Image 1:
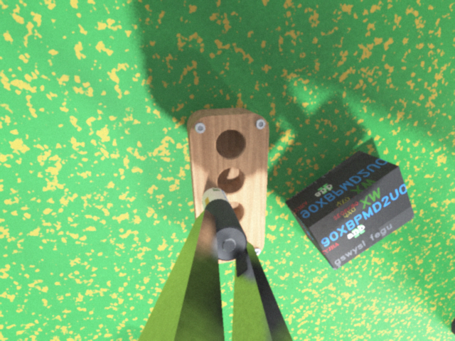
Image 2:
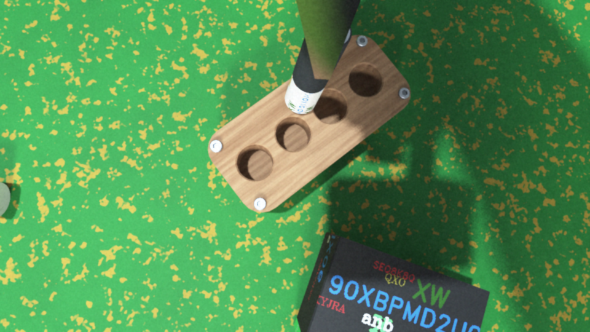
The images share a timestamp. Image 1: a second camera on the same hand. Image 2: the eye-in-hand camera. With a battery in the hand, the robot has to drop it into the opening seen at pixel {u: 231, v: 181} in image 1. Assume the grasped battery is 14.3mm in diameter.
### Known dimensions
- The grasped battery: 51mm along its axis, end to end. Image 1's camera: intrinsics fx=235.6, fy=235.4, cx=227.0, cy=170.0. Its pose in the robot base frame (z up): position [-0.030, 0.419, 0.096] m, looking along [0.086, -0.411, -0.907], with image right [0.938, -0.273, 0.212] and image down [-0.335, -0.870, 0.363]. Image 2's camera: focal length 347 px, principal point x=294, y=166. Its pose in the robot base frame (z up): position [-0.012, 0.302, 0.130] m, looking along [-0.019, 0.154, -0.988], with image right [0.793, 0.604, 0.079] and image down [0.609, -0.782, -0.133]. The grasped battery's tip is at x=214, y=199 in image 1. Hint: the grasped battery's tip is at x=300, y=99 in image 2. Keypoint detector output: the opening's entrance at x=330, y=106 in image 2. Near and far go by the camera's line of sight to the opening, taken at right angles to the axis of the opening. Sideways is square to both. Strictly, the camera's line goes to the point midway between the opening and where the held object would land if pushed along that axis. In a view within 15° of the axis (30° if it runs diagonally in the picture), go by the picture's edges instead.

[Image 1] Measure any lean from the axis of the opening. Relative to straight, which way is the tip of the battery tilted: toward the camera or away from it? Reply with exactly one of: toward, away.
away

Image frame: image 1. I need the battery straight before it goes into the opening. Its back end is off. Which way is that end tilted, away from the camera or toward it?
Toward the camera.

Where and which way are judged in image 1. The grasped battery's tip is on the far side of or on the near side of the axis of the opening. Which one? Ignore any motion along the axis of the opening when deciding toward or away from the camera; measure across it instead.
Far side

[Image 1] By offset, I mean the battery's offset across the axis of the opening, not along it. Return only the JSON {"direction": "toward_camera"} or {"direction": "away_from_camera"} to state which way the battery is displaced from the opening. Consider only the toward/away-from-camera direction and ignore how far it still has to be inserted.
{"direction": "away_from_camera"}

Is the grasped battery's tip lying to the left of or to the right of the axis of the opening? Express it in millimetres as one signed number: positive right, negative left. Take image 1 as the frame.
-13.0

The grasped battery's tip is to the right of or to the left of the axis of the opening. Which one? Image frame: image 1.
Left
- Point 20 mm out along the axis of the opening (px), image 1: x=240, y=197
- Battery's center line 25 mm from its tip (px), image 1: x=219, y=216
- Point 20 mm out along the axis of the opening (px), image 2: x=339, y=91
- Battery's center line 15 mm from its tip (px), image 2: x=307, y=83
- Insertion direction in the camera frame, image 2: [-0.08, 0.13, 0.99]
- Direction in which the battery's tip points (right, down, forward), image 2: [-0.18, 0.27, 0.95]
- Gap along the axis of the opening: 1.3 mm
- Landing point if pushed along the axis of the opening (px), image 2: x=300, y=100
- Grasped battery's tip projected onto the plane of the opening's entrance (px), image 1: x=214, y=198

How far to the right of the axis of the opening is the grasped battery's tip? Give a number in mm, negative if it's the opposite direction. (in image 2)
-13.8

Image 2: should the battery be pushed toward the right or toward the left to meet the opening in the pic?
toward the right

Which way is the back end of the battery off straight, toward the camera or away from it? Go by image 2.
Away from the camera, by 10°.
